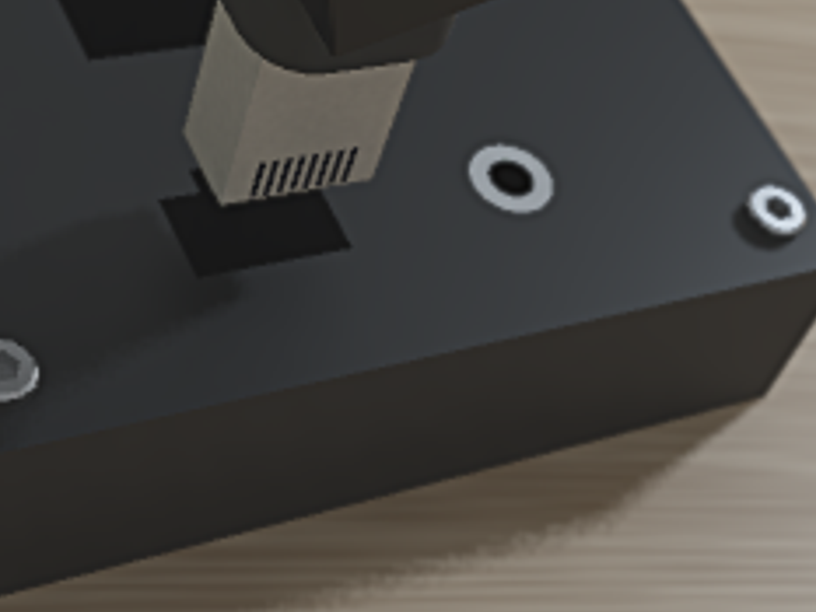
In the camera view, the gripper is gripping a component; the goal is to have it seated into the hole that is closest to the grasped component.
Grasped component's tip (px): [277, 158]
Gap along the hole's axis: 7.1 mm
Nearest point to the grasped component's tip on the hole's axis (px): [276, 158]
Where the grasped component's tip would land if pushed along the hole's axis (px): [257, 224]
